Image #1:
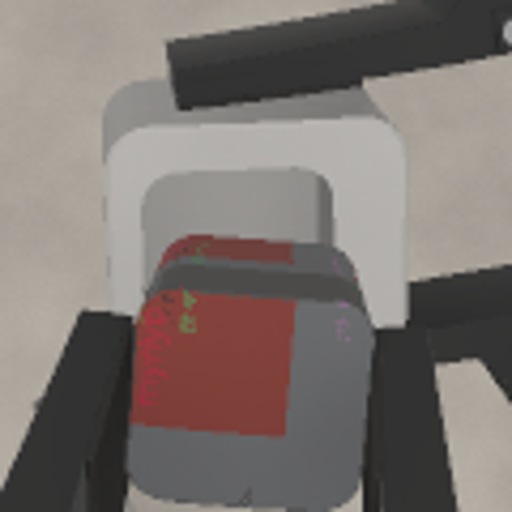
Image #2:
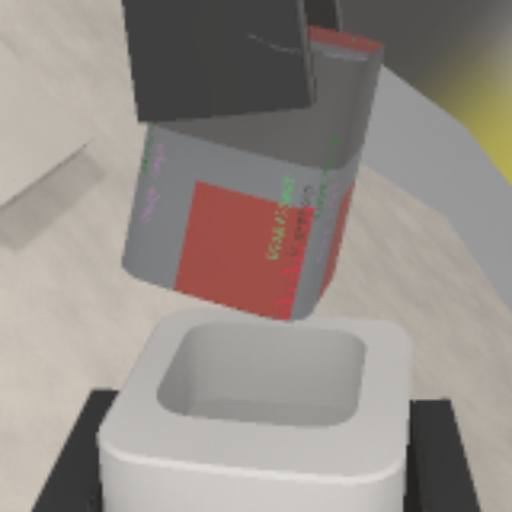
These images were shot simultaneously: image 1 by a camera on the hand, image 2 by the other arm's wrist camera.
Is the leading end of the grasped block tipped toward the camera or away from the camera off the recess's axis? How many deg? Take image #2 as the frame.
6° toward
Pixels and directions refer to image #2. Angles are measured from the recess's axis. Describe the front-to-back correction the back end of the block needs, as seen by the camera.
Leaning toward the camera
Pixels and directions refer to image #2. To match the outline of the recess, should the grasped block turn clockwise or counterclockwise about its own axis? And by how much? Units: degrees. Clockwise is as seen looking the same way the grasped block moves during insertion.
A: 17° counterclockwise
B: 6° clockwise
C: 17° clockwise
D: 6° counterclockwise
D
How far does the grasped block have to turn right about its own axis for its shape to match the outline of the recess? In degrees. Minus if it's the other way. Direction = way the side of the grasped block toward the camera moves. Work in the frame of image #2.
6
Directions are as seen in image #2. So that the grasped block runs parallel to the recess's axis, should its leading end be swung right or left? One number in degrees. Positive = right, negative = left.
12
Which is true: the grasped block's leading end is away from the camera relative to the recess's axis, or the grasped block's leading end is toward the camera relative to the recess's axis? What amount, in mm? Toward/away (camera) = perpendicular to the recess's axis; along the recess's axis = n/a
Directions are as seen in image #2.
0.8 mm away
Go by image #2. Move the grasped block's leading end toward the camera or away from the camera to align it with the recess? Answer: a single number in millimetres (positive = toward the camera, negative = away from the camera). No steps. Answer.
0.8
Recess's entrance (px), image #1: [239, 257]
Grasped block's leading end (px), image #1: [253, 329]
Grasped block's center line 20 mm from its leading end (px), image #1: [251, 364]
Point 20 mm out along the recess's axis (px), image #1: [254, 305]
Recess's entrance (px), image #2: [265, 370]
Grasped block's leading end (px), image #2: [231, 271]
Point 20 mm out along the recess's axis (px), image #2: [265, 262]
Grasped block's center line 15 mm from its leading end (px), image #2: [250, 182]
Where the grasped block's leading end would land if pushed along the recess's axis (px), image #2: [233, 368]
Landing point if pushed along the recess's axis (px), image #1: [240, 285]
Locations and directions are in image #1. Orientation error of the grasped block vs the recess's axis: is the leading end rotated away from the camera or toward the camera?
Away
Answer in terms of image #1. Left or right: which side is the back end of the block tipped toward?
Left
